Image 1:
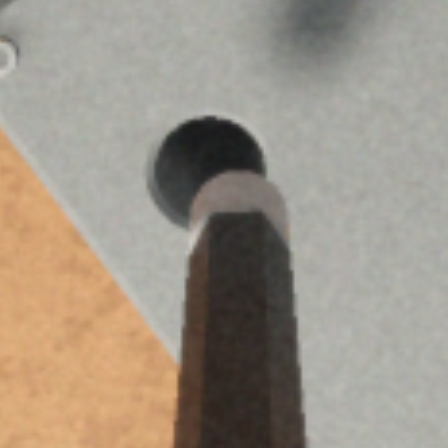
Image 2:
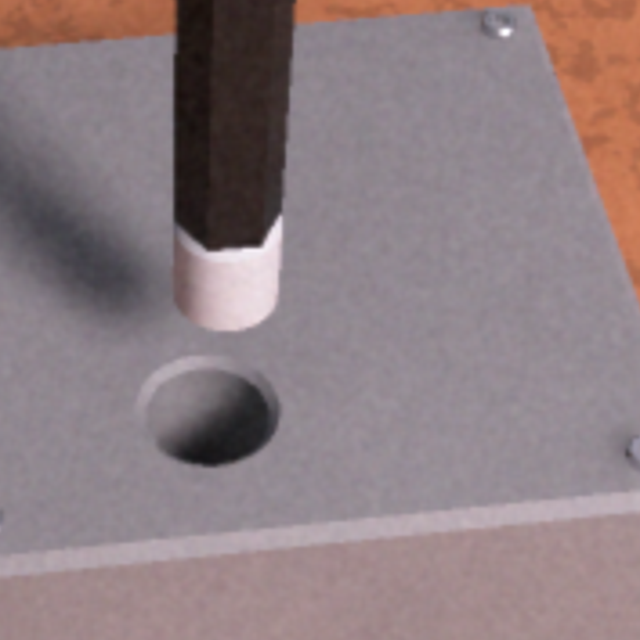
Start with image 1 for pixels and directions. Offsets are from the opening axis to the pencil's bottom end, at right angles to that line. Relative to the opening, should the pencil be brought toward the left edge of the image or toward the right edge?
It should be brought toward the left edge.
